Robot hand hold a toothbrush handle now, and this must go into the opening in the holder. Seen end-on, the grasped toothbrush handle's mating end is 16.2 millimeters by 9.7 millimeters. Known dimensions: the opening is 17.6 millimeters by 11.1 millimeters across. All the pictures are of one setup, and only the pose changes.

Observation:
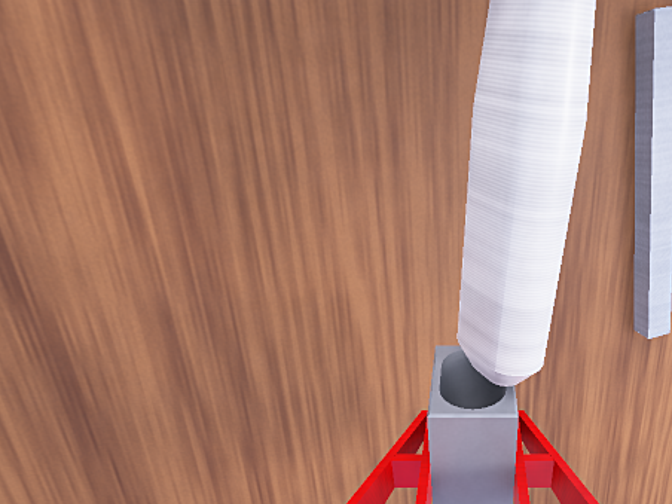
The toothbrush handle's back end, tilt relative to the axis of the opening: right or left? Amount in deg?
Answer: Right, 4°
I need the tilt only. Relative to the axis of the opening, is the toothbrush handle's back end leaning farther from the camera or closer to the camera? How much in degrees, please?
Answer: Farther, 2°
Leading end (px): x=496, y=369
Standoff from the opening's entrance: 3.0 mm

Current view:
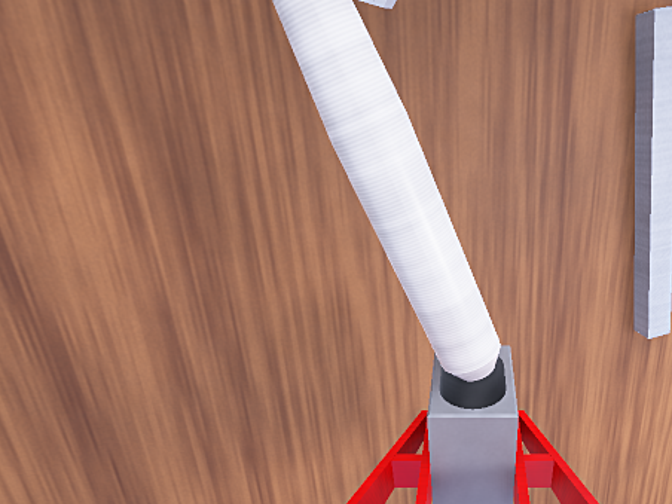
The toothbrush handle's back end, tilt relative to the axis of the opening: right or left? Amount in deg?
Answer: Left, 21°
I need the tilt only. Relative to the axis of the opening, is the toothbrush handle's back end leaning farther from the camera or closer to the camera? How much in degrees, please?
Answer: 0°
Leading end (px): x=475, y=363
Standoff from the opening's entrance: 3.9 mm

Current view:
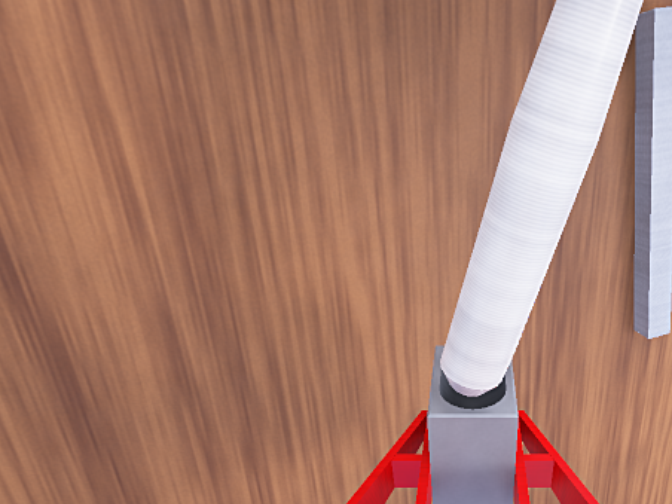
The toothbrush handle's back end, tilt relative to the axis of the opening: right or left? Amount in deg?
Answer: Right, 15°
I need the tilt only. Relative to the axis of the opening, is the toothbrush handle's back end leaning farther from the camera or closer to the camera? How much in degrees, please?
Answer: Closer, 2°
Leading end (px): x=471, y=377
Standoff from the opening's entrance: 3.1 mm

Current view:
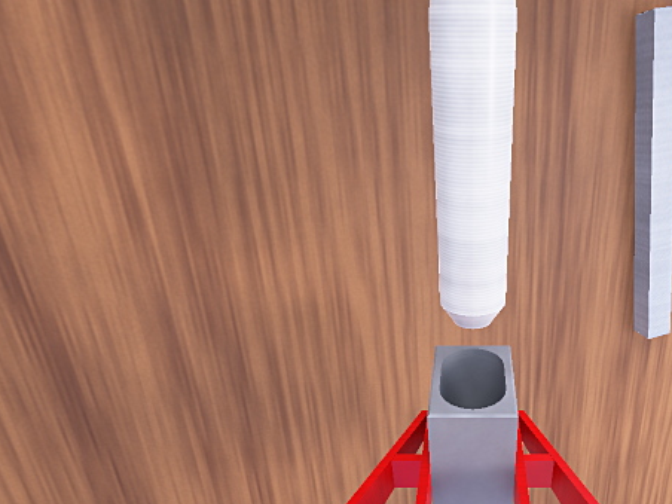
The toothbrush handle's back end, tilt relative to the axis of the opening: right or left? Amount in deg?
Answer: 0°
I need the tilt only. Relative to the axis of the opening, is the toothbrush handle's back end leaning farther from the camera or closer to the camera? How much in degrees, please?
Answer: 0°
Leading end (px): x=472, y=313
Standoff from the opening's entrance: 12.2 mm

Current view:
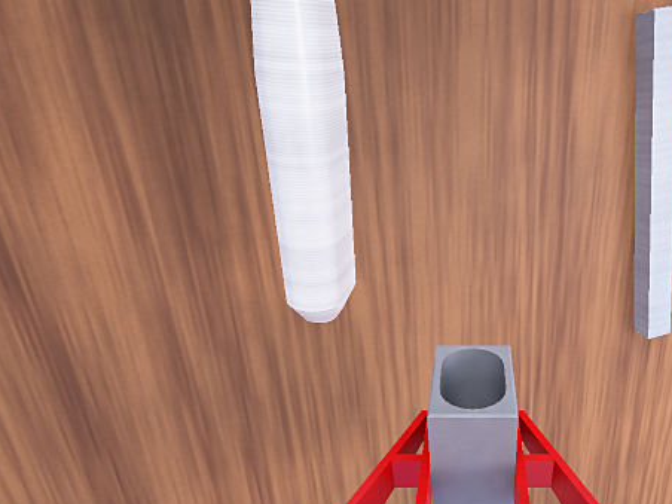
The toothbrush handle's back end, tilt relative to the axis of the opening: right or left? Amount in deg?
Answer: Right, 4°
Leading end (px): x=324, y=309
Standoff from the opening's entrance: 6.5 mm

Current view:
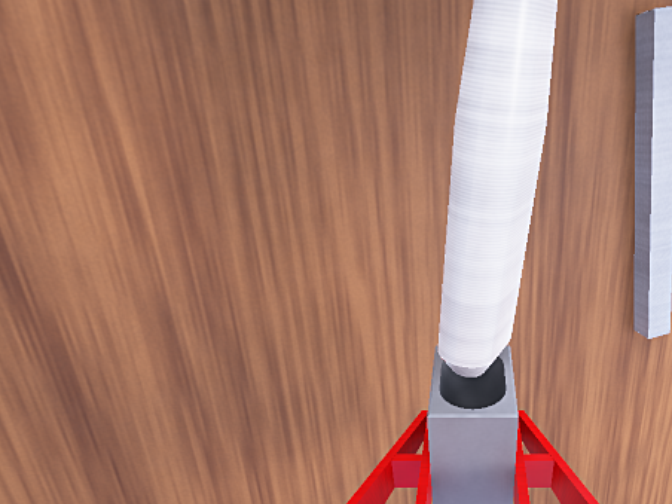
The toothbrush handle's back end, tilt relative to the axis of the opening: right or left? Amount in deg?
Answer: Right, 6°
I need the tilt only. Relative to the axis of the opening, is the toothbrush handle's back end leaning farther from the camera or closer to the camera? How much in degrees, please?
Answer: 0°
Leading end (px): x=473, y=361
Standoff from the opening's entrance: 1.7 mm

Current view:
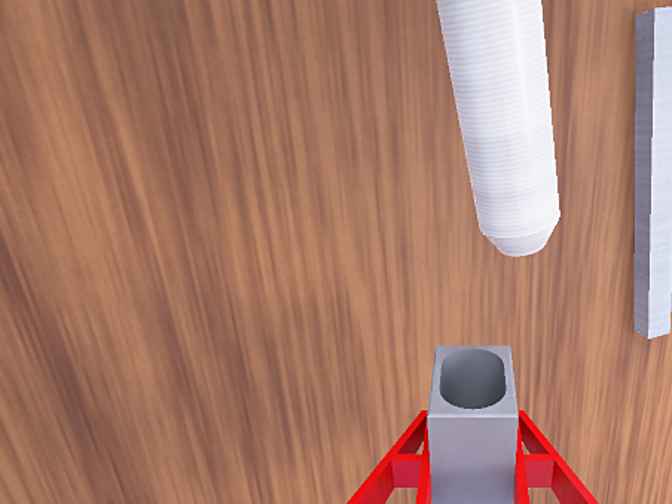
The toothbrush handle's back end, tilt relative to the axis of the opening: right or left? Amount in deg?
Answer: Left, 10°
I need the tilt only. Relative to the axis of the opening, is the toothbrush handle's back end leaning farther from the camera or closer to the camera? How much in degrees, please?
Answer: Closer, 4°
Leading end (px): x=521, y=238
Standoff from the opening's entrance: 27.1 mm

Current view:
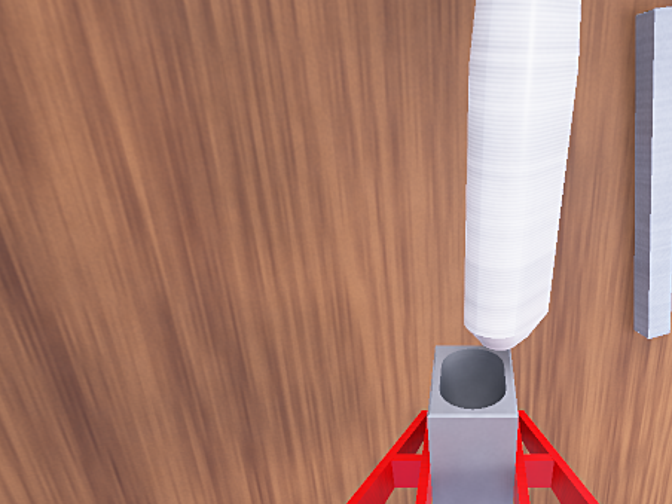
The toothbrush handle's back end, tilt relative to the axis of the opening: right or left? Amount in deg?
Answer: Right, 2°
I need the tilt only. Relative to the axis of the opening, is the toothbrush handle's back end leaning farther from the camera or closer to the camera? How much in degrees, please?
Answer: 0°
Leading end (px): x=505, y=335
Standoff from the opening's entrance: 7.8 mm
